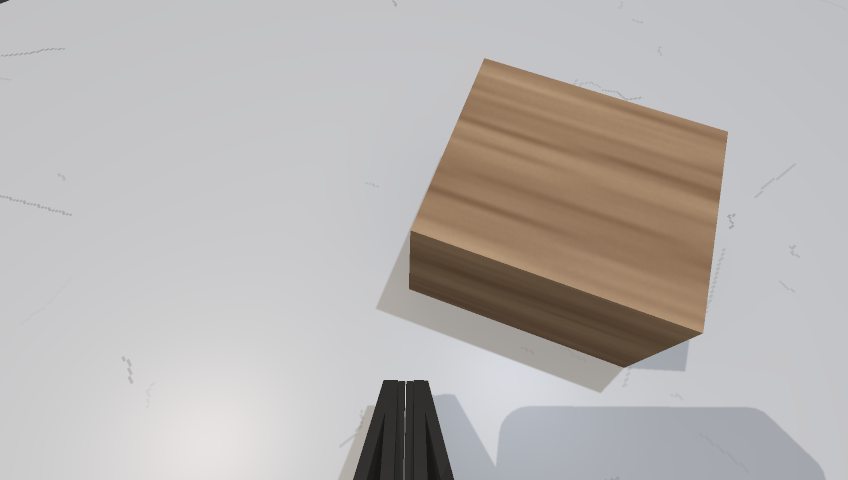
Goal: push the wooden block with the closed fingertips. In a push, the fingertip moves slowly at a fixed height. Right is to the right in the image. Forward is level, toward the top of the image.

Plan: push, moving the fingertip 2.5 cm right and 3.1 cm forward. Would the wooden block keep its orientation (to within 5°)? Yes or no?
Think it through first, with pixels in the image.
The push goes from (405, 404) to (511, 269).
In the image, it goes mostly up.
The center of mass is at (555, 216). Projected to the push's height, it's at (550, 224).
The push's line passes through the center of mass.
Pushing up, through the center of mass, slides it with almost no turn.
Answer: Yes

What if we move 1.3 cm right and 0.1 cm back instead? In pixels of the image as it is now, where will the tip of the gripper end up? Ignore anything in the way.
(467, 408)

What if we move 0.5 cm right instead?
(429, 404)

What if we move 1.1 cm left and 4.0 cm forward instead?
(363, 234)

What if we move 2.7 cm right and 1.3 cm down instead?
(519, 410)

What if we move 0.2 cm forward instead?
(405, 393)
